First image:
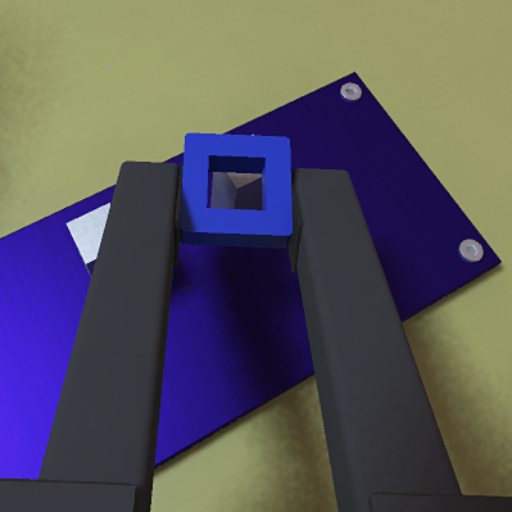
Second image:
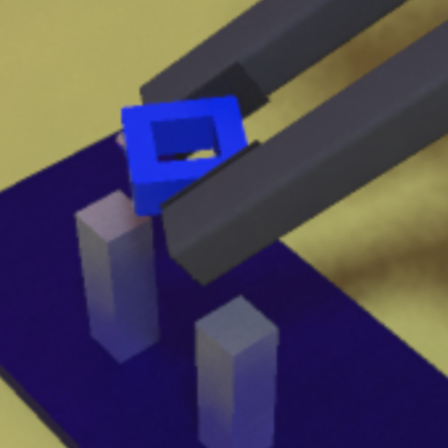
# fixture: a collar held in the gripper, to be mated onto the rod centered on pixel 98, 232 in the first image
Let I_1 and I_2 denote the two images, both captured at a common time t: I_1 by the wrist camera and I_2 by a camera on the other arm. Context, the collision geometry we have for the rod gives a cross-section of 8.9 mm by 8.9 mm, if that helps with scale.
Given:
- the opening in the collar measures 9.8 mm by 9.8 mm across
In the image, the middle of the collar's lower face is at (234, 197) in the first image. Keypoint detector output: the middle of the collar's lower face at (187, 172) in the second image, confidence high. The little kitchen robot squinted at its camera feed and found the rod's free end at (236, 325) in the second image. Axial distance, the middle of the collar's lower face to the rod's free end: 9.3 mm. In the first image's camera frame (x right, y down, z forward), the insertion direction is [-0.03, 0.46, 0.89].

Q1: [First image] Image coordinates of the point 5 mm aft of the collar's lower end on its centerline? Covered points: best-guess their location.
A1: (236, 185)
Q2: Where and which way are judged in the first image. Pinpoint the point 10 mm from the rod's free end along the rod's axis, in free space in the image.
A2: (90, 212)
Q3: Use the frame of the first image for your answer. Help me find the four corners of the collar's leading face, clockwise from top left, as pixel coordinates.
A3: (185, 149), (285, 153), (287, 249), (179, 244)
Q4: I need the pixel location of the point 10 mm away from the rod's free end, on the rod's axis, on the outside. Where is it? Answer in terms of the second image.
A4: (236, 276)
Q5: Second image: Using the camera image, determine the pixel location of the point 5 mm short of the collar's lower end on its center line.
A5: (186, 146)
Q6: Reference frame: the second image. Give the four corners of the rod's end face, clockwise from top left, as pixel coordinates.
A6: (195, 322), (240, 295), (278, 328), (232, 356)
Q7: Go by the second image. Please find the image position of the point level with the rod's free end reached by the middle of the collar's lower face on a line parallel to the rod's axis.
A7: (188, 218)
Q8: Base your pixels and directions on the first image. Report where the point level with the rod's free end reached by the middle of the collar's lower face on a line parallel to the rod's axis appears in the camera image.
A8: (231, 217)
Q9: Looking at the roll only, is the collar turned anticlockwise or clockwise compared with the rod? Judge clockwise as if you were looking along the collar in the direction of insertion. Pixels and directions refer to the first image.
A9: Clockwise
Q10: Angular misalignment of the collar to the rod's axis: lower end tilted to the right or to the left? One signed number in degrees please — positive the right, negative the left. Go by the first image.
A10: 0
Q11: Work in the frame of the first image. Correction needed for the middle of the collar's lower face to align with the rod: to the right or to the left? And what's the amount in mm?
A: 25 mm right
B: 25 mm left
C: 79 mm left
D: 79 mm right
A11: B
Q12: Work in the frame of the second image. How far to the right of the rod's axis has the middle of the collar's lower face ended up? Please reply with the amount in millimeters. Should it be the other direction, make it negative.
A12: -7
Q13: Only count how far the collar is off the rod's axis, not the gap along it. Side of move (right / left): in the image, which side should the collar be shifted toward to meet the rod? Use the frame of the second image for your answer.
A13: Right
